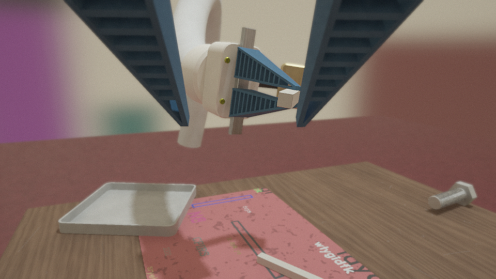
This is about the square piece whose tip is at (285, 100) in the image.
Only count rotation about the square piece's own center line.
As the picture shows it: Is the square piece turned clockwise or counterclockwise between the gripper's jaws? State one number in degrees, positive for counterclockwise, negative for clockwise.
0.0
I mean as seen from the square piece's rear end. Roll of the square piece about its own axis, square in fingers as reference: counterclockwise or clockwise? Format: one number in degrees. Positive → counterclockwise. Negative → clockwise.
0.0
